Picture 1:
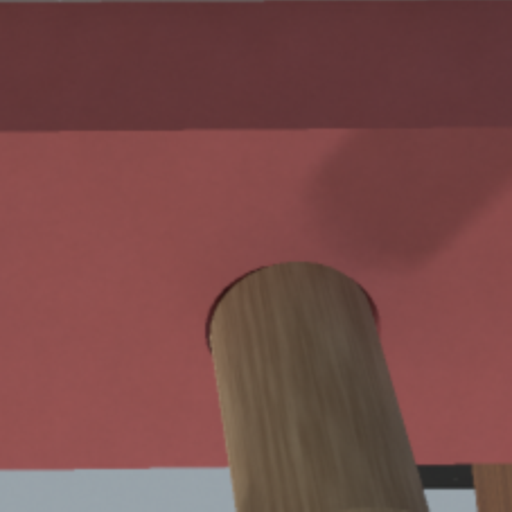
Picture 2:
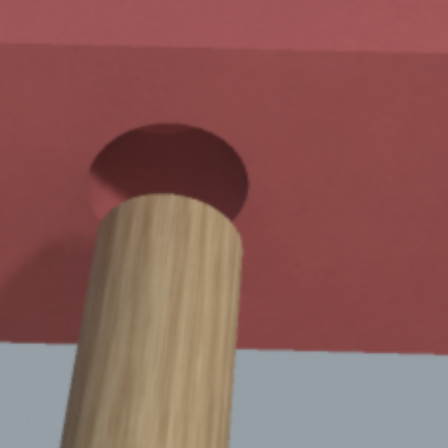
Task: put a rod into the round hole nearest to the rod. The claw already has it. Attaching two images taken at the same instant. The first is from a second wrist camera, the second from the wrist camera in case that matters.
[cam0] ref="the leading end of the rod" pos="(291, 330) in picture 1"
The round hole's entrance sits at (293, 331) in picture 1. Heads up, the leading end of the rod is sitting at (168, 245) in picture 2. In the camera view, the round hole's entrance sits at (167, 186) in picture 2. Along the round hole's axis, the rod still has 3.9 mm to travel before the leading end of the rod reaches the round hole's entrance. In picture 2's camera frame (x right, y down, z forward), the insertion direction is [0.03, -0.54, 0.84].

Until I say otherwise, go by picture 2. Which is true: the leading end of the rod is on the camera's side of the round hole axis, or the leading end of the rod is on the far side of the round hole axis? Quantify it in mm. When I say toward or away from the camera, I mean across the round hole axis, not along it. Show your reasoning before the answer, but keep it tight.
Picture 2: tip at (168, 245), round hole at (167, 186)
Picture 1: tip at (291, 330), round hole at (293, 331)
Let g be the gap along the axis, d the offset away from picture 2's camera, and s the offset to the right in picture 2
s ≈ -0.1 mm
In picture 2 it looks 5.2 mm out along the axis: 0.65 g + 0.76 d = 5.2
In picture 1 it looks -0.1 mm out along the axis: 0.66 g - 0.75 d + 0.04 s = -0.1
Solving: g = 3.9 mm, d = 3.5 mm
So: far side, 3.5 mm

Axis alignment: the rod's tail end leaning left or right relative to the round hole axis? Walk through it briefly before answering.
Tip at (168, 245)
10 mm back along its center line: (158, 334)
If it were straight, that would be at (172, 327)
The difference has a component of 14.3 px left
At about 11.96 px/mm, that's 14.3 / 11.96 = 1.2 mm
Its tail end leans asin(1.2 / 10) = 7° that way, so its tip points right
So: left

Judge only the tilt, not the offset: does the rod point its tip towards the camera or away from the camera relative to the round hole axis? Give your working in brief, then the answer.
If it were straight, the rod would be seen about 43° from end-on
It's seen about 48° from end-on
Its tail end leans 48 - 43 = 5° away from the camera, so its tip points towards the camera
So: towards

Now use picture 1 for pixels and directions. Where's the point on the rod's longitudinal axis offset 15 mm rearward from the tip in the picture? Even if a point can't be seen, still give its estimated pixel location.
(319, 455)

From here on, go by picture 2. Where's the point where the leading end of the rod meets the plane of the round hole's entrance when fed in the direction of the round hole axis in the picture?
(167, 216)

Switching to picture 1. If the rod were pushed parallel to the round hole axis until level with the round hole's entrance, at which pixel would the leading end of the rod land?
(290, 297)
